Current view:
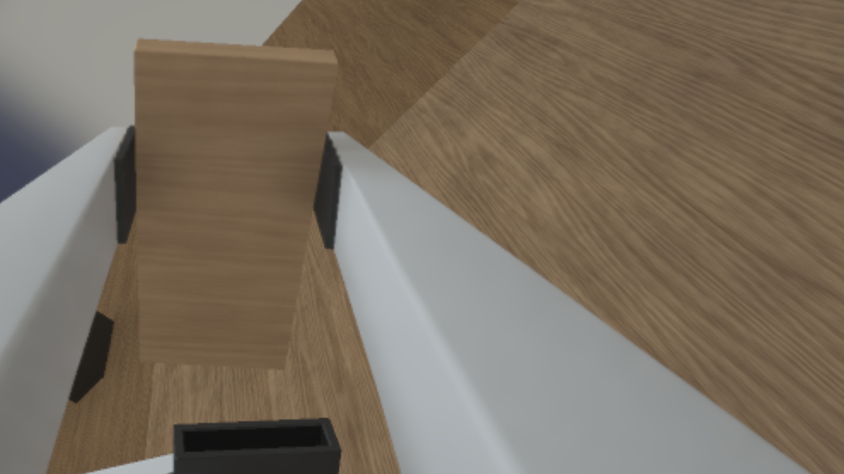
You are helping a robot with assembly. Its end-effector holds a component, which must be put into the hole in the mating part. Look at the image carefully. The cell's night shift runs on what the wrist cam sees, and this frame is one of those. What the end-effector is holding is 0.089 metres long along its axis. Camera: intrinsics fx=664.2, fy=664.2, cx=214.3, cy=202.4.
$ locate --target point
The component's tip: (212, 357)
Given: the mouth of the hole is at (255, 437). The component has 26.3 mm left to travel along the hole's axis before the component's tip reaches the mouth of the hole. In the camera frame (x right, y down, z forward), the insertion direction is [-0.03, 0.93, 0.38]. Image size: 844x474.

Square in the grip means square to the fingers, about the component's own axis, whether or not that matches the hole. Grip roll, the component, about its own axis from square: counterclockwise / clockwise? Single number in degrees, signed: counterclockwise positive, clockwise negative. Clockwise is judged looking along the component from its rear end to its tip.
-0.3
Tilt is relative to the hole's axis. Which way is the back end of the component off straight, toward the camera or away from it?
Toward the camera, by 14.2°.
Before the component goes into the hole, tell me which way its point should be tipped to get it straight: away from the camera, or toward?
Toward
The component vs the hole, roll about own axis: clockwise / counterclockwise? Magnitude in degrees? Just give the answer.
clockwise, 6.1 degrees
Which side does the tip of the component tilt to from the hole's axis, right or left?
left
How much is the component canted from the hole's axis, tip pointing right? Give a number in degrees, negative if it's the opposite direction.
-2.5
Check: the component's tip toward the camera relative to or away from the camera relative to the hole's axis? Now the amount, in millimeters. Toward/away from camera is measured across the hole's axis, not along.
away, 0.2 mm
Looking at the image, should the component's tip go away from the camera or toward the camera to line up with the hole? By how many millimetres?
toward, 0.2 mm
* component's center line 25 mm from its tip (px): (217, 290)
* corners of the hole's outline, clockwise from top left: (183, 430), (322, 424), (329, 444), (185, 450)
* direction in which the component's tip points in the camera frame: [-0.05, 0.80, 0.59]
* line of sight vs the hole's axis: 48.6 degrees
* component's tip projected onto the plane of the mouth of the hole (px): (210, 433)
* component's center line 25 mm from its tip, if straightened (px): (214, 276)
